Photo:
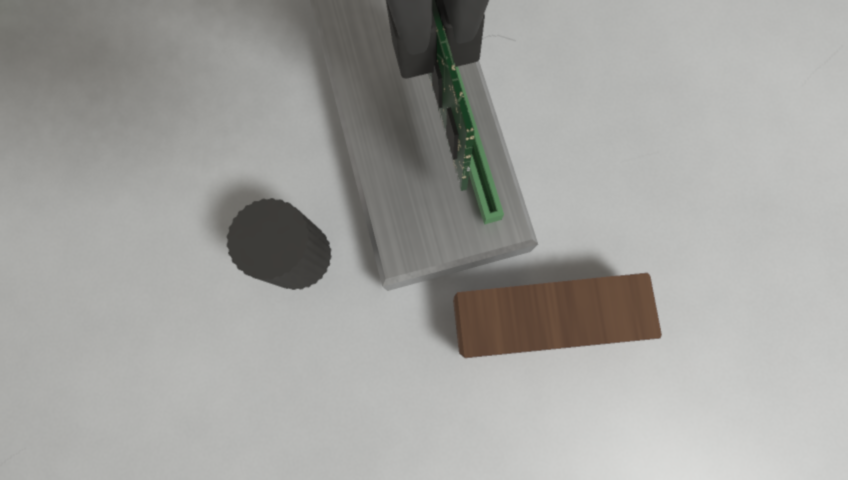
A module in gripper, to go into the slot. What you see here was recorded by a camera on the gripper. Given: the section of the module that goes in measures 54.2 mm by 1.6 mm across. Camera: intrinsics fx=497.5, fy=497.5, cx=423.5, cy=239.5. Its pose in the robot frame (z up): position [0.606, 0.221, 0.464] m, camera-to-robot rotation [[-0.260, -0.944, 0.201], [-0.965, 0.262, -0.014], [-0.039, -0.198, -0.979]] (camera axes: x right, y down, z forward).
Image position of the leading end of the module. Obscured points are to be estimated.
[437, 98]
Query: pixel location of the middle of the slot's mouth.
[466, 122]
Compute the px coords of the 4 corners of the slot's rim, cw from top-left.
[437, 41], [444, 39], [496, 209], [489, 211]
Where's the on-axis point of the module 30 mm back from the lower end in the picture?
[436, 23]
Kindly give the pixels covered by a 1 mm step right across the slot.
3.5
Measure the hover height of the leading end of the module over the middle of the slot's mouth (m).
0.009 m
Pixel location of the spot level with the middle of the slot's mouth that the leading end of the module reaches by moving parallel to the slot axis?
[438, 114]
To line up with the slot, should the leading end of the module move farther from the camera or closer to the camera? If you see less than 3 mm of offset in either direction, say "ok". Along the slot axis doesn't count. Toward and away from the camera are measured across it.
ok
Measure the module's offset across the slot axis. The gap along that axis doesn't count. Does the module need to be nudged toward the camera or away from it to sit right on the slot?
Toward it
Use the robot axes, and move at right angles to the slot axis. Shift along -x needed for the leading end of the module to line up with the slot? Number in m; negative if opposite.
0.005
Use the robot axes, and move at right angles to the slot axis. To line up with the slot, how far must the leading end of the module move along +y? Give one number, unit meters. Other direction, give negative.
-0.007
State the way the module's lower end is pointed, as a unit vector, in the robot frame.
[-0.05, 0.02, -1.00]
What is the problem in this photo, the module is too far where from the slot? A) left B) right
A
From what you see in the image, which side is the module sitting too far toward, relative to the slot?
The left
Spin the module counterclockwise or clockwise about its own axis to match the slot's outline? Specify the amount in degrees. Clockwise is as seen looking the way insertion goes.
Counterclockwise, 1°
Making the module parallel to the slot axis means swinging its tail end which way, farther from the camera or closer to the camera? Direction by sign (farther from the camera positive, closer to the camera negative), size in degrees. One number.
-3
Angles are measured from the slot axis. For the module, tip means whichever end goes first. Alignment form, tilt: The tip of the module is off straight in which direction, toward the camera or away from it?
The tip is off straight by 3° toward the camera.
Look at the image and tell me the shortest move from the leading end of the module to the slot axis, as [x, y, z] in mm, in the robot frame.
[-4.6, -7.0, 0.0]
